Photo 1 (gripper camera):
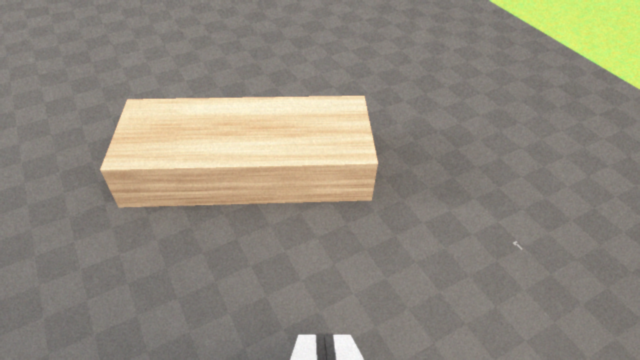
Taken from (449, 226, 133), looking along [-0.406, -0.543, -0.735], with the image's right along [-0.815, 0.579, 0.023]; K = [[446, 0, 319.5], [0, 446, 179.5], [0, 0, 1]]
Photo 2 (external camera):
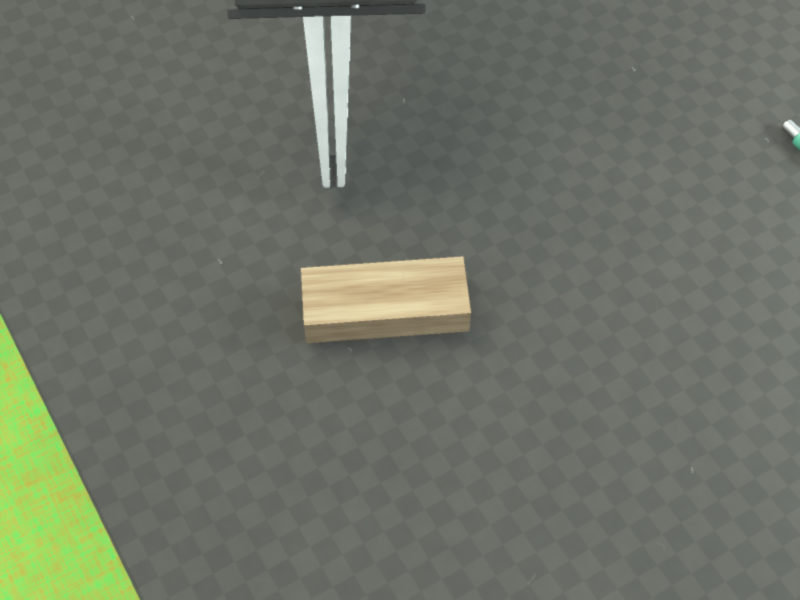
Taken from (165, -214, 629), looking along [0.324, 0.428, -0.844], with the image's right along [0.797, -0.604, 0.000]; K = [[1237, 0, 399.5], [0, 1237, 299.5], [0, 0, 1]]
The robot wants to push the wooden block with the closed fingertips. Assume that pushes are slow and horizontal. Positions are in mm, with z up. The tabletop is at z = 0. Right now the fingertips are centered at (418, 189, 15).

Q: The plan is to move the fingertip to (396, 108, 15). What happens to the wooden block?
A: It slides along with almost no turn.

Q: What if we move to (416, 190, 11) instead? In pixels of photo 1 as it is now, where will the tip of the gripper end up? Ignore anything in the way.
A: (331, 352)

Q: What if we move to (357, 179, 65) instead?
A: (501, 99)

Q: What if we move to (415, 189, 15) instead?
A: (332, 340)

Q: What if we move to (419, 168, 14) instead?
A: (279, 292)
